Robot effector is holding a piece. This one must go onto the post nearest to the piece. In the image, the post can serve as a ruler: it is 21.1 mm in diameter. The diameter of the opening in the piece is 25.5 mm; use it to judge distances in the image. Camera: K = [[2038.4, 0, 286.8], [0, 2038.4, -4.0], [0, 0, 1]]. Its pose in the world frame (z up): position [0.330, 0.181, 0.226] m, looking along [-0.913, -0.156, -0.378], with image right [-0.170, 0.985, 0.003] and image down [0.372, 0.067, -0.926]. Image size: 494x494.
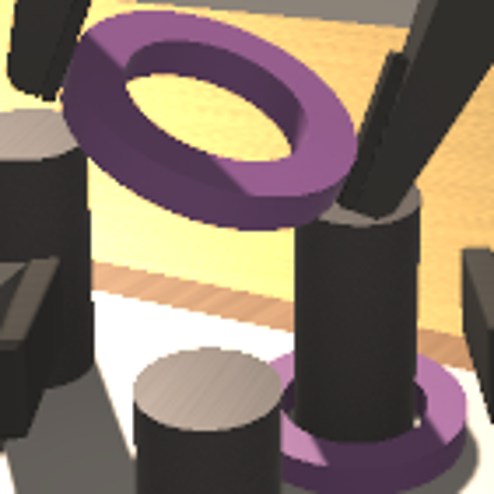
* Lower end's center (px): (202, 134)
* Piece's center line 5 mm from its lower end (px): (214, 104)
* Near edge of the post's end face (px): (208, 430)
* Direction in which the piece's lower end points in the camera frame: [-0.35, 0.81, 0.47]
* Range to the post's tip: 29.1 cm
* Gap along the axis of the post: 40.1 mm
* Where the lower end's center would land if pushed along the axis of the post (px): (206, 392)
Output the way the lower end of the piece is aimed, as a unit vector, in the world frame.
[-0.07, -0.36, -0.93]
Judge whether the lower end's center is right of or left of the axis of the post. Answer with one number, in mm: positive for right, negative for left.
-0.2
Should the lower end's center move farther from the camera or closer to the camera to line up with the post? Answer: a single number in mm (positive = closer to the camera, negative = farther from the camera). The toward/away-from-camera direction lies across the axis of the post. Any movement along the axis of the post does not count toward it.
-1.3
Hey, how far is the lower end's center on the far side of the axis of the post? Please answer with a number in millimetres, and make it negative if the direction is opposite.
-1.3
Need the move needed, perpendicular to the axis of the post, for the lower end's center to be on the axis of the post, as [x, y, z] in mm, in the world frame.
[-1.3, -0.1, 0.0]
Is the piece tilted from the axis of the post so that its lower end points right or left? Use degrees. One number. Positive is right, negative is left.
-20
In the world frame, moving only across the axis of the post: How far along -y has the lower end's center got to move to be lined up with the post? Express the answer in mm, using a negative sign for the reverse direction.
0.1
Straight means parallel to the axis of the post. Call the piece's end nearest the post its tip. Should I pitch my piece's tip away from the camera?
No.
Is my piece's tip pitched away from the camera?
Yes.
